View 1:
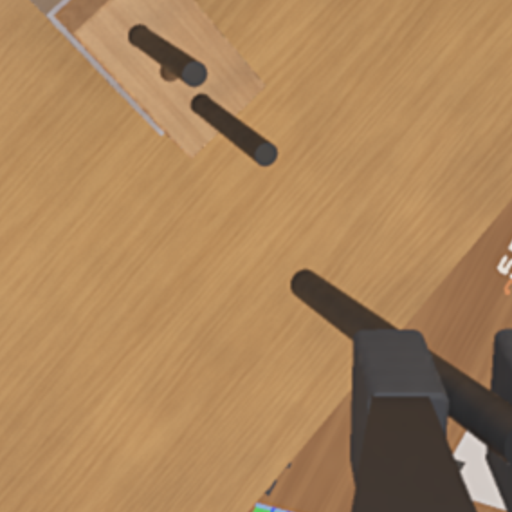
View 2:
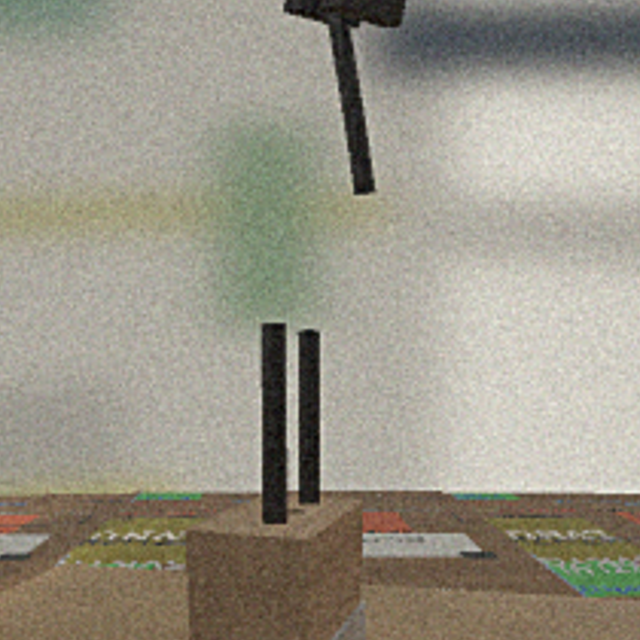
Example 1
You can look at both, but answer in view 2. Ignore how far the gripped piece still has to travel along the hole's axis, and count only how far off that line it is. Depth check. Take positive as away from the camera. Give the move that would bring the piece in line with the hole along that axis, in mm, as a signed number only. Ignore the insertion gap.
-13.0
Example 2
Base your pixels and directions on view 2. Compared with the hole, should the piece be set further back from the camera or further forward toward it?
Further forward
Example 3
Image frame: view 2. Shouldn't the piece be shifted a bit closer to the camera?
Yes
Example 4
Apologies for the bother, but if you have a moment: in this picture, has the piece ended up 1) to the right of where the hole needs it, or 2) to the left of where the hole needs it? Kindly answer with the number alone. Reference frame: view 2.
1
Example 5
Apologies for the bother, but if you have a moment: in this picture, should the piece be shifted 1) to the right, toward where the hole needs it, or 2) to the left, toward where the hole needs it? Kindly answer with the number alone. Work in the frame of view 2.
2
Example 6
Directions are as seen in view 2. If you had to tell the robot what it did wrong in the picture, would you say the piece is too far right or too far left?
I'd say it's too far right.
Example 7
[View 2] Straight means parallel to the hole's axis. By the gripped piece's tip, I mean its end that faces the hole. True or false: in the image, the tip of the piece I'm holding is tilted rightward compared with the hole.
True
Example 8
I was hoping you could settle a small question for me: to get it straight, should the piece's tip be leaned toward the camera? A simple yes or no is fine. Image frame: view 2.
Yes
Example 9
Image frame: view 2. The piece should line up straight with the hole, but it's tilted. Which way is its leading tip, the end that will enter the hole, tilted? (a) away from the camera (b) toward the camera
a
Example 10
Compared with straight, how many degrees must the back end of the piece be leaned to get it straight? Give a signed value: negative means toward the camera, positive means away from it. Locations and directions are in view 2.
+10°
